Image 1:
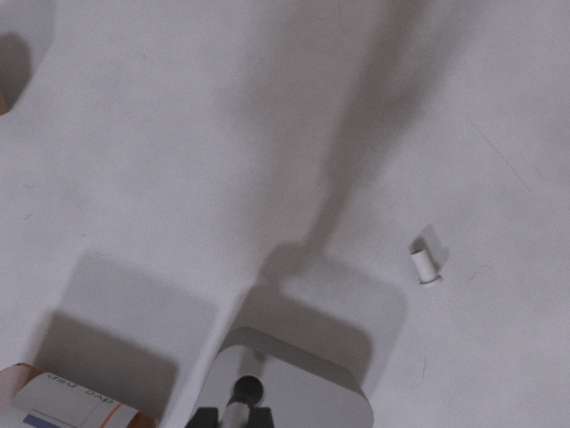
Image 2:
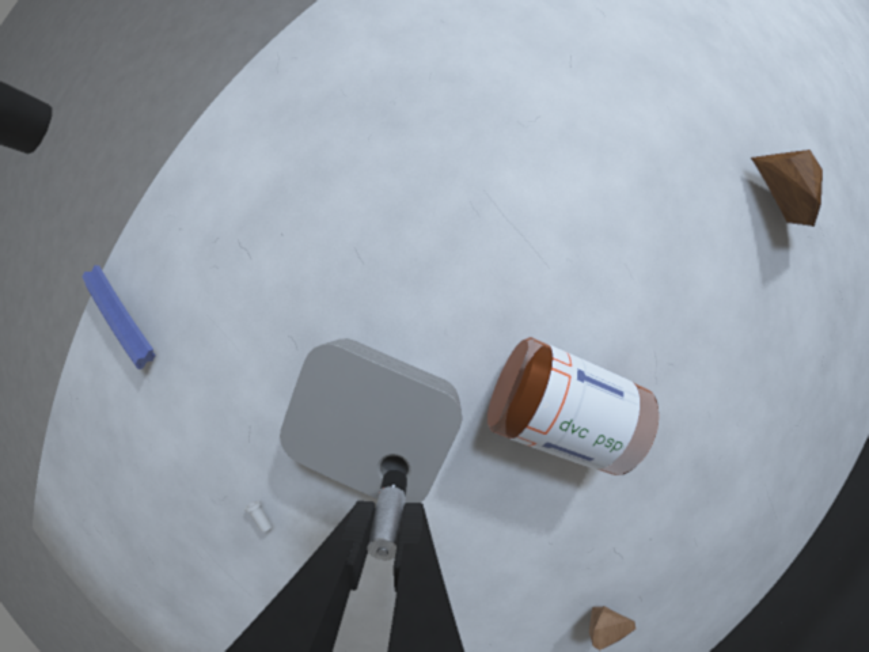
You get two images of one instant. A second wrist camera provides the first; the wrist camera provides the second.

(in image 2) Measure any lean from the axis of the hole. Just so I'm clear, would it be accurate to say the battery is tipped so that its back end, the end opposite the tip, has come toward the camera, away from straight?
No
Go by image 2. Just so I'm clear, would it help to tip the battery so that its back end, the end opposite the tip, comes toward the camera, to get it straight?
Yes
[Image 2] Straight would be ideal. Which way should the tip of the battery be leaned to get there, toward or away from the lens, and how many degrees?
Away from the lens, 7°
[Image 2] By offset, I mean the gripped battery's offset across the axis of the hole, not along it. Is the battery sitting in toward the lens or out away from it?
in
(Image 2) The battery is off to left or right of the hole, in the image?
Right
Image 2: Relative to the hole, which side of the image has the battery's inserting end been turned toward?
Left
